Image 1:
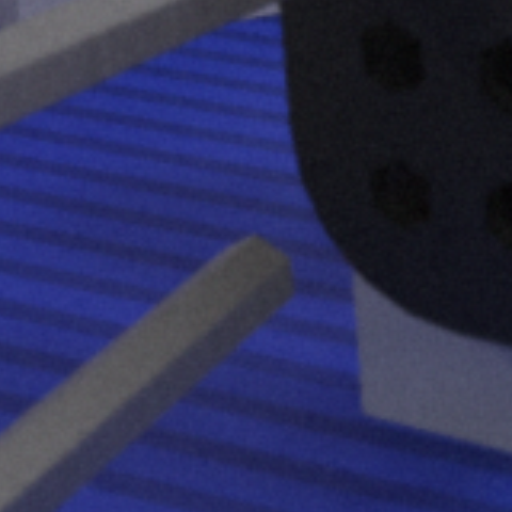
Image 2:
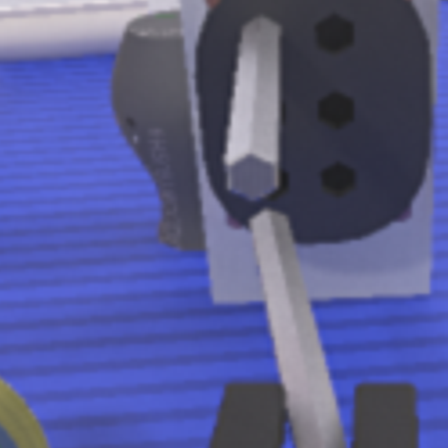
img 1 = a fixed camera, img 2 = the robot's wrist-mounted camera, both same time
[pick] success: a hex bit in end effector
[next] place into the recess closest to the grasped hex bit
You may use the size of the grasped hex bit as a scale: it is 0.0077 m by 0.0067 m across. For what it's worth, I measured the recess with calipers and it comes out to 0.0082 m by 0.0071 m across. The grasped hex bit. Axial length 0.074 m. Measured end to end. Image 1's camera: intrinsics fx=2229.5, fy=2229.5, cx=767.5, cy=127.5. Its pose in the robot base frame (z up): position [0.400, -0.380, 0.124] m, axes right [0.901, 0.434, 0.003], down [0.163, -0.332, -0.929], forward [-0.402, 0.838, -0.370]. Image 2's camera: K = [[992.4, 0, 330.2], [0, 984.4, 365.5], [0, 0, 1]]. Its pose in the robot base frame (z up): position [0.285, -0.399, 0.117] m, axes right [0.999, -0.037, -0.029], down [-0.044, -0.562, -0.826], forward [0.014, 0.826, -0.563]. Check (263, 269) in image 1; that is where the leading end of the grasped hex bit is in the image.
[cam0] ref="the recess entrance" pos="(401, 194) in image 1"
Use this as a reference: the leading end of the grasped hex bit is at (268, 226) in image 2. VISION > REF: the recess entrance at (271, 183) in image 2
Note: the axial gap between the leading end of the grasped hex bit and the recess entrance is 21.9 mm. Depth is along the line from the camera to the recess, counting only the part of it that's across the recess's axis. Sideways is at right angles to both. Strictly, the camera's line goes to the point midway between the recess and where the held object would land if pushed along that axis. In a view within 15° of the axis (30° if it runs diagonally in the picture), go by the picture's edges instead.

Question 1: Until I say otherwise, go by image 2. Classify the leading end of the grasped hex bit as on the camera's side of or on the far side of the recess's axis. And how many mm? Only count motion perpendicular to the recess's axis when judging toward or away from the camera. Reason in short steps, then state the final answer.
Image 2: leading end at (268, 226), recess at (271, 183)
Image 1: leading end at (263, 269), recess at (401, 194)
Let g be the gap along the axis, d the offset away from image 2's camera, and s the offset to the right in image 2
s ≈ -0.3 mm
In image 2 it looks 8.0 mm out along the axis: 0.4 g + 0.92 d = 8.0
In image 1 it looks 14.3 mm out along the axis: 0.67 g + 0.49 d - 0.56 s = 14.3
Solving: g = 21.6 mm, d = -0.7 mm
=> 0.7 mm to the camera's side
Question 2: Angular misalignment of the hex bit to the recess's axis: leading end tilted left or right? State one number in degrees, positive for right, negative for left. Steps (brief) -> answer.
Leading end at (268, 226)
50 mm back along its center line: (306, 390)
If it were straight, that would be at (263, 381)
The difference has a component of 43.3 px right
At about 6.97 px/mm, that's 43.3 / 6.97 = 6.2 mm
Its tail end leans asin(6.2 / 50) = 7° that way, so its leading end points left
=> -7
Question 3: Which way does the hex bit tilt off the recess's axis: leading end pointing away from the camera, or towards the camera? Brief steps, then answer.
If it were straight, the hex bit would be seen about 26° from end-on
It's seen about 29° from end-on
Its tail end leans 29 - 26 = 3° away from the camera, so its leading end points towards the camera
=> towards
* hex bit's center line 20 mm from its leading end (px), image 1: (140, 374)
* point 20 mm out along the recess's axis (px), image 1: (278, 270)
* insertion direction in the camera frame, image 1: [0.43, -0.33, 0.84]
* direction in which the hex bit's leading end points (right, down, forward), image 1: [0.32, -0.39, 0.86]
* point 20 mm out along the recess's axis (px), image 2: (270, 226)
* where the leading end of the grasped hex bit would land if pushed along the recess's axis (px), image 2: (270, 178)
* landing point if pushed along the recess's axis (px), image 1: (398, 185)
